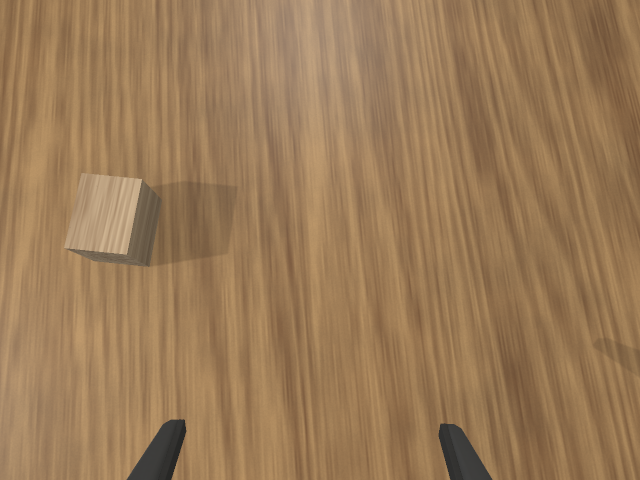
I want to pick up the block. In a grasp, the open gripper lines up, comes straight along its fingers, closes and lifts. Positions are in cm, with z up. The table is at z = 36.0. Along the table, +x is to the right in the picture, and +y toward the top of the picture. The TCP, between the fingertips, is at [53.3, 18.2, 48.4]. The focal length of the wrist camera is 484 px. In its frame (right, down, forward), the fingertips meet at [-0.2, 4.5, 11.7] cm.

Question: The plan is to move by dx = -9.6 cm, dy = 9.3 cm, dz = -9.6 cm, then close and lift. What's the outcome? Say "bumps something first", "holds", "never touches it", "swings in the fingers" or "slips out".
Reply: holds

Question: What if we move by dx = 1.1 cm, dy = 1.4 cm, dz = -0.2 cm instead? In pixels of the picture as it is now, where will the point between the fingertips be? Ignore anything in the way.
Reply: [356, 367]

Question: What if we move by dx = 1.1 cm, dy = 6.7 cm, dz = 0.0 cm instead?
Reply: [354, 165]

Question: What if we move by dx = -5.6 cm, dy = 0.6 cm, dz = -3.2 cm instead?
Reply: [130, 392]

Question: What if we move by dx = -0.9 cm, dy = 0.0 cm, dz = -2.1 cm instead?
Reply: [279, 416]

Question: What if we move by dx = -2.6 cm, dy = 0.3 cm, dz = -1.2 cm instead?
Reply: [217, 407]

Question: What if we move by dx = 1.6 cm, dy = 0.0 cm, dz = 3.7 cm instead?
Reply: [407, 457]

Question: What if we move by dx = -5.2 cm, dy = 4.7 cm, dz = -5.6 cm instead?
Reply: [175, 272]
